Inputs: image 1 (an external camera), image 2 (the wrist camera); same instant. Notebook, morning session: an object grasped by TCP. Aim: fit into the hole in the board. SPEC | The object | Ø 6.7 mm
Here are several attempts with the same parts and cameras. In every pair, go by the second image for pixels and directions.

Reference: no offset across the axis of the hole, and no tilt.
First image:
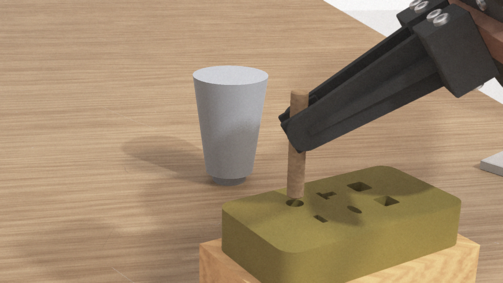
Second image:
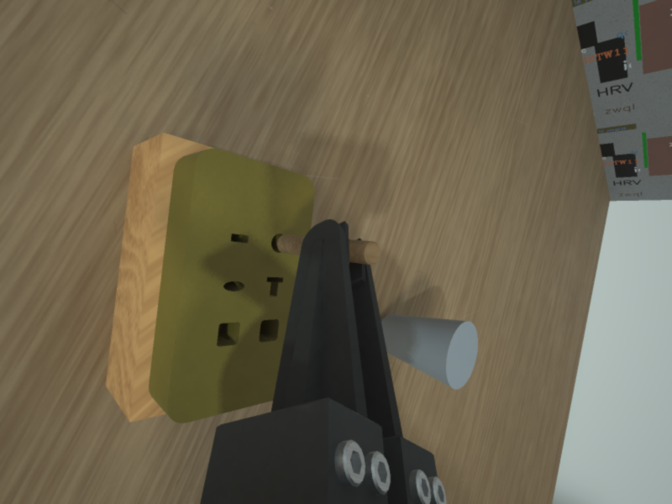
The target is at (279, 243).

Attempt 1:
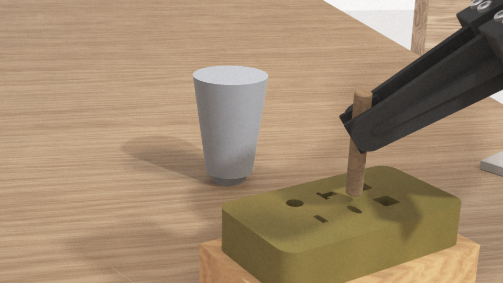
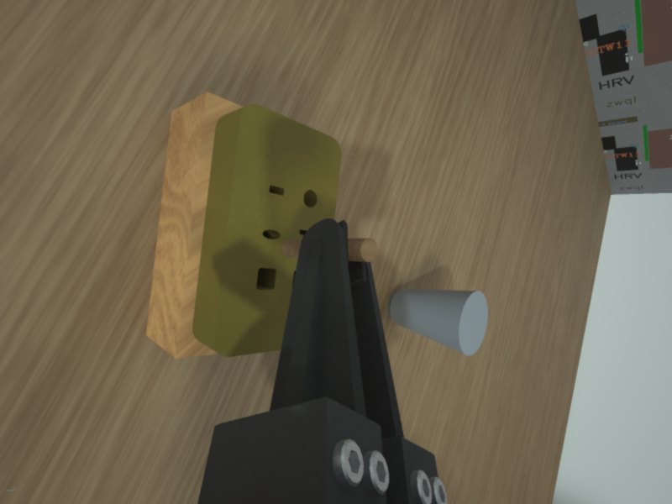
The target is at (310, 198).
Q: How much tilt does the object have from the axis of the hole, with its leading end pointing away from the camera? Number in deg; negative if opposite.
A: 5
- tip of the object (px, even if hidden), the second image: (289, 248)
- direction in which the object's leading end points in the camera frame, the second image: [-0.64, -0.02, 0.77]
